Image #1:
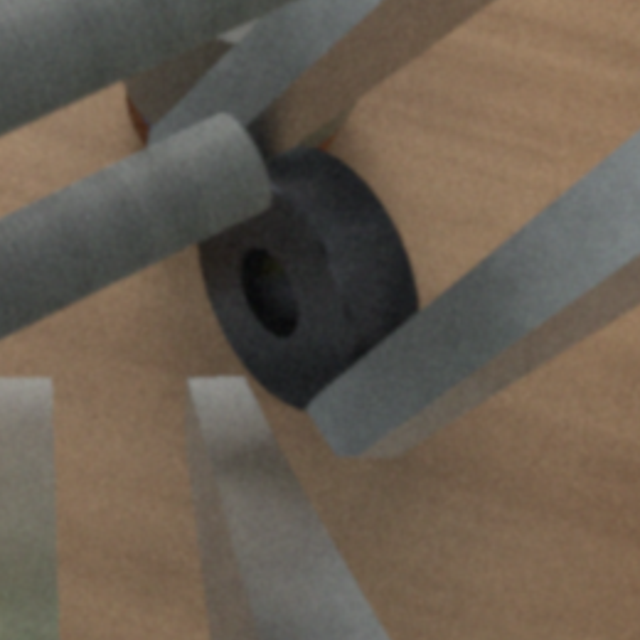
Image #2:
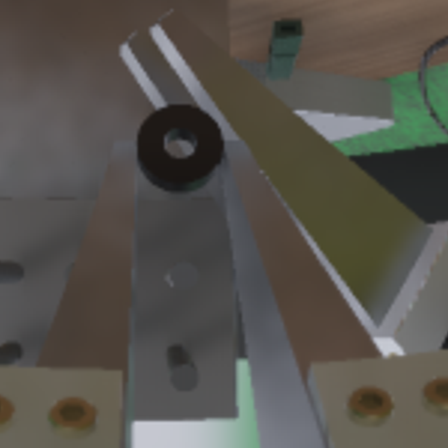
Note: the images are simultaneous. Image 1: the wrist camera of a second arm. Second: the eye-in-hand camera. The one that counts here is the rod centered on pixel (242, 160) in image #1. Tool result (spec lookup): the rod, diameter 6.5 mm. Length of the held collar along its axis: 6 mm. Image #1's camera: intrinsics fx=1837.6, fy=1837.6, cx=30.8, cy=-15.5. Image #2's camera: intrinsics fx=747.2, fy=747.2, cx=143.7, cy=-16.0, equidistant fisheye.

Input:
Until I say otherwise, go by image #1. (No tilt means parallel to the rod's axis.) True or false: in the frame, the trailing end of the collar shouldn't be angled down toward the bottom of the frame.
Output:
True

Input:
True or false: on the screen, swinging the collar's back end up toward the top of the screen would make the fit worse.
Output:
False

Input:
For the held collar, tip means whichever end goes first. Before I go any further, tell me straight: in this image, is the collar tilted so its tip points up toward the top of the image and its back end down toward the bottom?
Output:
Yes

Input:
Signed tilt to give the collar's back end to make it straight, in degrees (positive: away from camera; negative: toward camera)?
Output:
-12°

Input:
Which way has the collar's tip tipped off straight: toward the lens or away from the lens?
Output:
Toward the lens, by 12°.

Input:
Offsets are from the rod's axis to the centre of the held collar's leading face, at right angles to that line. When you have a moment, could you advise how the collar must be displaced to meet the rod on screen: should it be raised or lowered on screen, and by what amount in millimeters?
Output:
Raised, 8.6 mm

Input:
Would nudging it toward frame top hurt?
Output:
No

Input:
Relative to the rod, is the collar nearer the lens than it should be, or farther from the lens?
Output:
Farther
